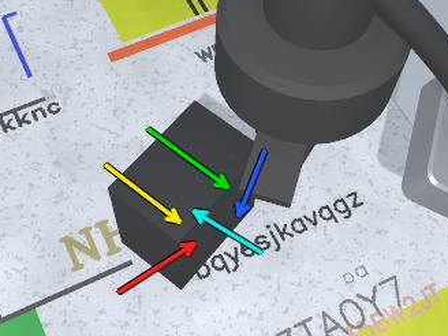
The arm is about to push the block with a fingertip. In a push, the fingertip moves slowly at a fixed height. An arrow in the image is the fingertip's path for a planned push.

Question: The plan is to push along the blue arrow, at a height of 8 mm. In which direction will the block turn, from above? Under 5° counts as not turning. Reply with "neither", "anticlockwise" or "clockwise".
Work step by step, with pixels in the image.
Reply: The push goes from (264, 151) to (238, 215).
In the image, it goes mostly down.
The center of mass is at (187, 198). Projected to the push's height, it's at (188, 219).
The push's line passes right of the center of mass.
Pushing down, right of the center of mass, turns it clockwise.
Answer: clockwise
